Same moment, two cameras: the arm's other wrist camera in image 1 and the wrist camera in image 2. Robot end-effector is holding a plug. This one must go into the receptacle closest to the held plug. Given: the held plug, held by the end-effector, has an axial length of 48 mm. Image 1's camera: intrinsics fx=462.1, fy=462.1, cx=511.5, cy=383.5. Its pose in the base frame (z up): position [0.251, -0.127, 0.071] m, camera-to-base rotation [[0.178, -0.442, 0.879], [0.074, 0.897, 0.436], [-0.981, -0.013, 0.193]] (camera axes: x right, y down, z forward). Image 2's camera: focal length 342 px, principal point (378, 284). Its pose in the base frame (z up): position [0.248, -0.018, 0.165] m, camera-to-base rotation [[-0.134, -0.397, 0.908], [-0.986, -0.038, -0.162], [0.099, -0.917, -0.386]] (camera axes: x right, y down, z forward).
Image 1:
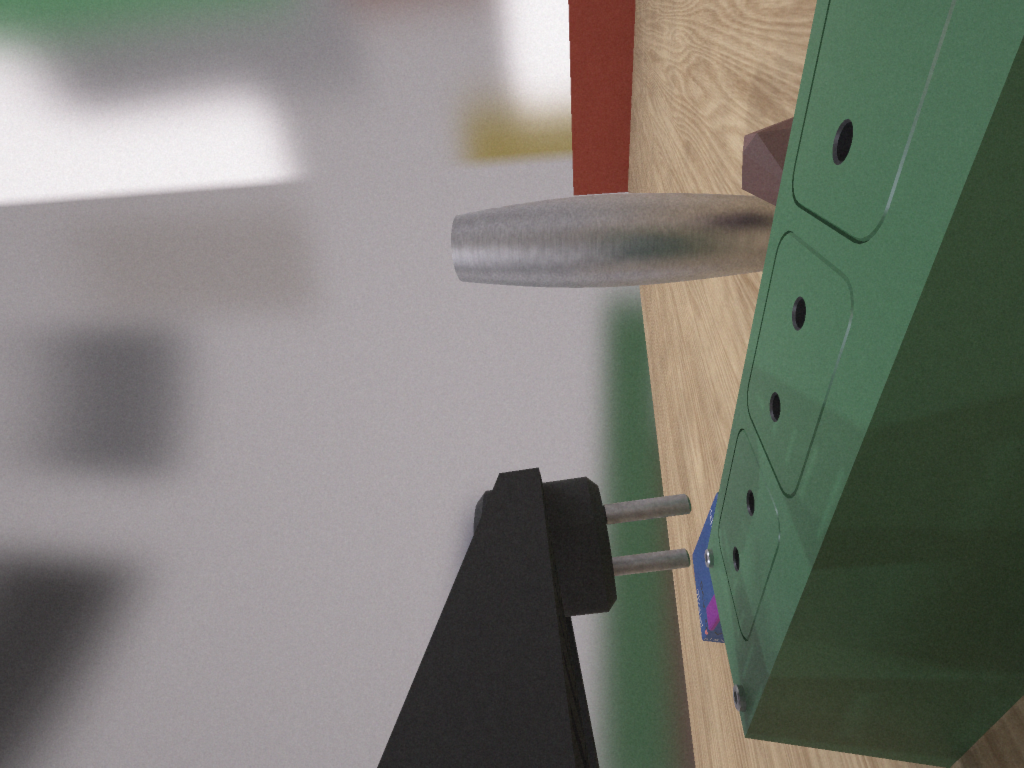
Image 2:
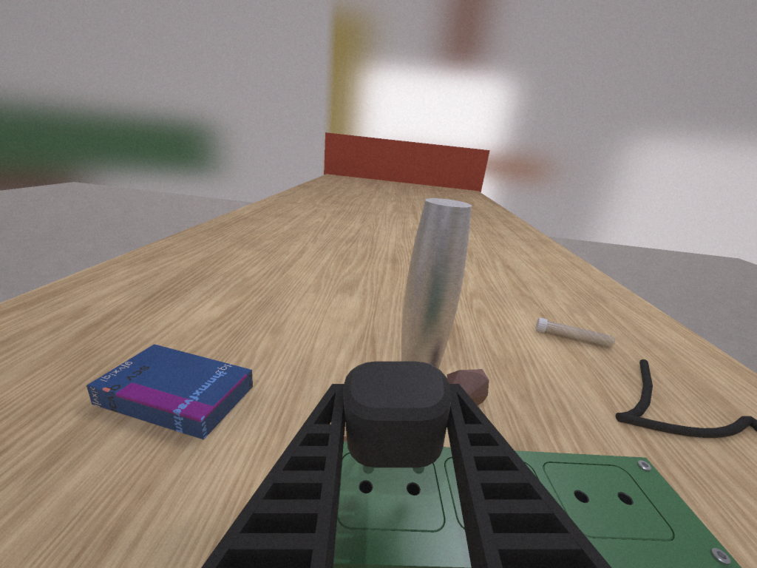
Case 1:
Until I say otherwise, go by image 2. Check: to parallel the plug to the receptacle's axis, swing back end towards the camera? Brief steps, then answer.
If it were straight, the plug would be seen about 40° from end-on
It's seen about 29° from end-on
Its back end leans 40 - 29 = 11° towards the camera, so its tip points away from the camera
So: no
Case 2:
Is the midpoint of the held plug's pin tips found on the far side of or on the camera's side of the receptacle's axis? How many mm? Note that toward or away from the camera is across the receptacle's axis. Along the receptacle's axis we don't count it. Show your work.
Image 2: tip at (393, 468), receptacle at (389, 487)
Image 1: tip at (688, 531), receptacle at (742, 532)
Let g be the gap along the axis, d the offset away from image 2's camera, and s the offset to the right in image 2
s ≈ 0.2 mm
In image 2 it looks 6.4 mm out along the axis: 0.6 g + 0.8 d = 6.4
In image 1 it looks 11.3 mm out along the axis: 0.97 g + 0.13 d - 0.23 s = 11.3
Solving: g = 11.8 mm, d = -0.9 mm
So: 0.9 mm to the camera's side
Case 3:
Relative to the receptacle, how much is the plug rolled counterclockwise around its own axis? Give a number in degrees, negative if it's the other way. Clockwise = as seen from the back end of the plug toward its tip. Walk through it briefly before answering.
Across its tip, its midline runs from (362, 468) to (423, 468)
Matched to the receptacle, that would run from (362, 469) to (423, 468)
So it's rolled about 1° clockwise
So: -1
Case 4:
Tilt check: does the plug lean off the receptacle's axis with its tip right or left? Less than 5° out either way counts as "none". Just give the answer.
none
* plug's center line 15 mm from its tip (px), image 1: (623, 540)
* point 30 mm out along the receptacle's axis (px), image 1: (608, 522)
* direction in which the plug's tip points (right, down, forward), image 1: [0.98, -0.16, -0.10]
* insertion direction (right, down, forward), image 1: [0.98, 0.01, -0.19]
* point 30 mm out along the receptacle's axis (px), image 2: (399, 430)
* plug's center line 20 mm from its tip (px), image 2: (394, 437)
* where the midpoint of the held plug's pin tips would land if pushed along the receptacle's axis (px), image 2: (389, 490)
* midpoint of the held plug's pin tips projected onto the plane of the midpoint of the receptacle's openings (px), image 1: (744, 535)
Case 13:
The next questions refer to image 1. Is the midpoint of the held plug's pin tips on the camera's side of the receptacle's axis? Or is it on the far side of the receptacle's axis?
camera's side
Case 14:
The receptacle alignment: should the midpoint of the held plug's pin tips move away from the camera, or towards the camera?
away
